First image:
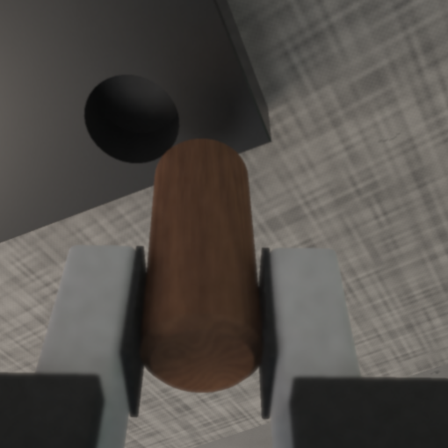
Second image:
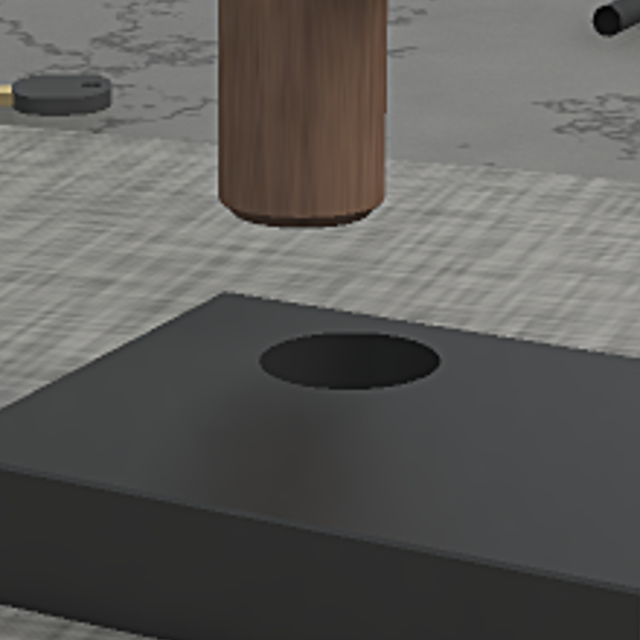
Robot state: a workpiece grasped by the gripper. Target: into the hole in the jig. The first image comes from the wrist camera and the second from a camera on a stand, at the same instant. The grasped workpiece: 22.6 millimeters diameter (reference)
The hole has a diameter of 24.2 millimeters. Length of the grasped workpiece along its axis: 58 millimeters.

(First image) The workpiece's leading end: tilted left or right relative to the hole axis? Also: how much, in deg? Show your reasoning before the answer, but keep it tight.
Leading end at (201, 175)
50 mm back along its center line: (202, 330)
If it were straight, that would be at (195, 325)
The difference has a component of 8.1 px right
At about 5.32 px/mm, that's 8.1 / 5.32 = 1.5 mm
Its tail end leans asin(1.5 / 50) = 2° that way, so its leading end points left
Answer: 2° left
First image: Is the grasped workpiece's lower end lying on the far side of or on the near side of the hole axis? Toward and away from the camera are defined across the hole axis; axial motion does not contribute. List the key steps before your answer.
The first image: leading end at (201, 175), hole at (132, 121)
The second image: leading end at (301, 212), hole at (349, 360)
Let g be the gap along the axis, d the offset away from the first image's camera, and s the offset to the right in the first image
s ≈ 18.7 mm
In the first image it looks 7.8 mm out along the axis: 0.48 g + 0.87 d - 0.11 s = 7.8
In the second image it looks 20.2 mm out along the axis: 0.95 g + 0.15 d + 0.28 s = 20.2
Solving: g = 15.3 mm, d = 2.9 mm
Answer: Far side
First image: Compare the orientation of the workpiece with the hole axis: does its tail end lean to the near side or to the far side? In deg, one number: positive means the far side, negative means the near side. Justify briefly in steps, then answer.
If it were straight, the workpiece would be seen about 33° from end-on
It's seen about 34° from end-on
Its tail end leans 34 - 33 = 1° to the far side, so its leading end points to the near side
Answer: +1
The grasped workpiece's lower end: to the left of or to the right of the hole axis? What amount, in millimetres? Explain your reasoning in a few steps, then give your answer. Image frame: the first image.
Leading end at (201, 175), hole at (132, 121)
Gap along the axis ≈ 15.4 mm
Pushed straight in, it lands at (203, 143)
Its miss has a component of 73.2 px right
Scale that way ≈ 3.91 px/mm
Offset = 73.2 / 3.91 = 18.7 mm
Answer: 18.7 mm right
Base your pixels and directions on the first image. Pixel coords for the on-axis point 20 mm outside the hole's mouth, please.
(123, 164)
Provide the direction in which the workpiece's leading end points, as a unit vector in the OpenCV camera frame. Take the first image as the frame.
[-0.02, -0.75, 0.66]
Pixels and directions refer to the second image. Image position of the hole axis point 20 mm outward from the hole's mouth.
(350, 215)
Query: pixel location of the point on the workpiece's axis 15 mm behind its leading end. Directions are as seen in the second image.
(302, 103)
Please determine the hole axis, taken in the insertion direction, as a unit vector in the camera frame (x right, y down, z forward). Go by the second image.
[0.02, 0.92, 0.39]
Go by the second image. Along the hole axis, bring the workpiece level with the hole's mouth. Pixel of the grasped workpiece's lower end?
(301, 319)
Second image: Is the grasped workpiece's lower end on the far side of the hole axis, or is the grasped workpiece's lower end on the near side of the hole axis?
Far side
